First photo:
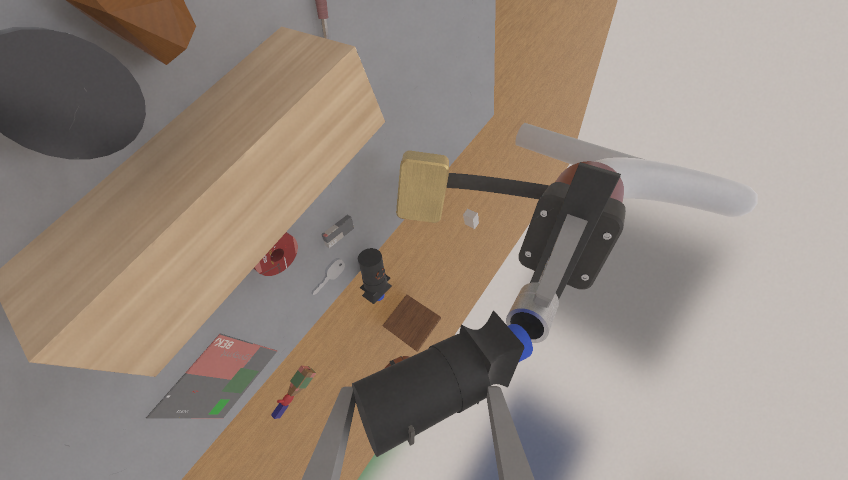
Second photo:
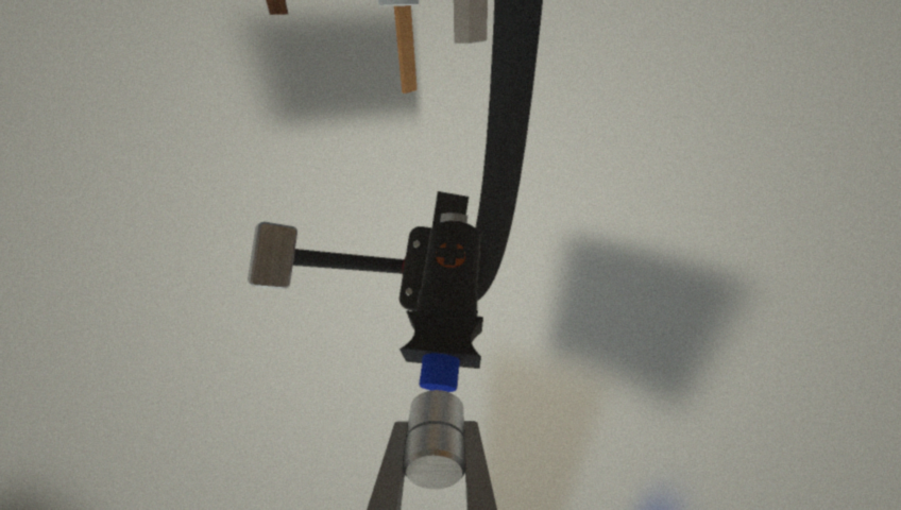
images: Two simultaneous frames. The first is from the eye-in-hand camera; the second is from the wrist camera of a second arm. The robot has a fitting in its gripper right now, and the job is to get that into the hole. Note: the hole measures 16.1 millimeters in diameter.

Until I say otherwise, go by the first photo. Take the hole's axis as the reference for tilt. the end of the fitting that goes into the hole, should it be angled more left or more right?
left

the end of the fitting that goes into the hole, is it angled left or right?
right

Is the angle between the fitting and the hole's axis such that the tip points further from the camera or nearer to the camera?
nearer
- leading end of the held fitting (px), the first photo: [520, 339]
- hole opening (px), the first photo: [526, 326]
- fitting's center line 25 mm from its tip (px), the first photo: [475, 362]
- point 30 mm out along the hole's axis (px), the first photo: [506, 372]
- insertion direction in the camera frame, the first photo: [0.51, -0.44, 0.74]
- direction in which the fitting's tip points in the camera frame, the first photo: [0.88, -0.27, 0.40]
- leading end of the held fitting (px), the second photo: [437, 388]
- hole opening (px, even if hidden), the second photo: [437, 409]
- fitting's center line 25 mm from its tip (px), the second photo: [444, 329]
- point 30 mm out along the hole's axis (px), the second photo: [439, 353]
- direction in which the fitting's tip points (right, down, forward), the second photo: [-0.10, 0.85, -0.52]
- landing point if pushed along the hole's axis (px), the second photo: [436, 409]
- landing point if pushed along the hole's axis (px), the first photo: [526, 326]

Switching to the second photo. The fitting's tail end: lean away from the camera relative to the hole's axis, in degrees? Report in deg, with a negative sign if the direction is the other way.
-31

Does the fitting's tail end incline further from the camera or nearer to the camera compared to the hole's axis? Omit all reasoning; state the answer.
nearer
